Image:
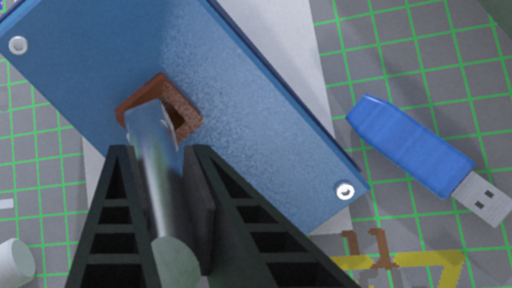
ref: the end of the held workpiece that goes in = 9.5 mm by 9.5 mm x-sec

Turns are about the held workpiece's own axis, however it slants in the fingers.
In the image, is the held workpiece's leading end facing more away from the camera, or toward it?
away
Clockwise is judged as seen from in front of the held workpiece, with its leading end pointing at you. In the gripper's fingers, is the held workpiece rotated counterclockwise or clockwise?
clockwise
